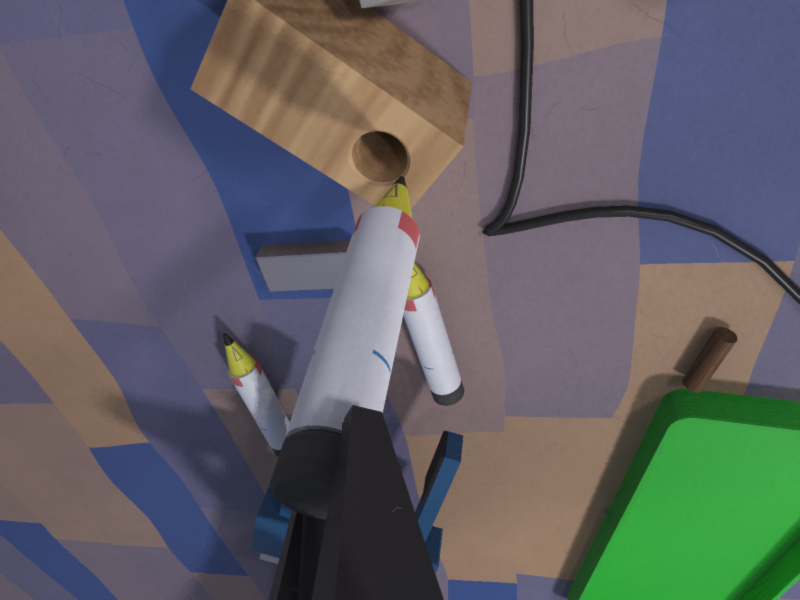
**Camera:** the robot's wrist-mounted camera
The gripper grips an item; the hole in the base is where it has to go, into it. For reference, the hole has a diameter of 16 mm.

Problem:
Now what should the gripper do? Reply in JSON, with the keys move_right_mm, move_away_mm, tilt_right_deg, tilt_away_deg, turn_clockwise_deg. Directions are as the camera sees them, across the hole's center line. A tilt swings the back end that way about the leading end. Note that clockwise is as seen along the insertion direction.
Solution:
{"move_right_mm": -7.5, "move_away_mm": 3.3, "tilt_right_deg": 0, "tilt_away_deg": -4, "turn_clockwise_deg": 0}

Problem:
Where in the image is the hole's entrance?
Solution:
[379, 159]

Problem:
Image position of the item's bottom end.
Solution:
[401, 178]

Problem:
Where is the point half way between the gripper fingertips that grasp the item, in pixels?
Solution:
[336, 452]

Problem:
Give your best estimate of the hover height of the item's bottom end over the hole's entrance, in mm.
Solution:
11.4

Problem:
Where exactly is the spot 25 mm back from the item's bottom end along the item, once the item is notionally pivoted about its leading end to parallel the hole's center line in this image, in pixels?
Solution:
[386, 233]

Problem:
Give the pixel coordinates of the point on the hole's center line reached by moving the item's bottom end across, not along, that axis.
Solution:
[371, 179]

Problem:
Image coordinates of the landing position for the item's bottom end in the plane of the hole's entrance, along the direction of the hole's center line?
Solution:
[407, 157]

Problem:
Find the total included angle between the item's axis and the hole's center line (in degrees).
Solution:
4
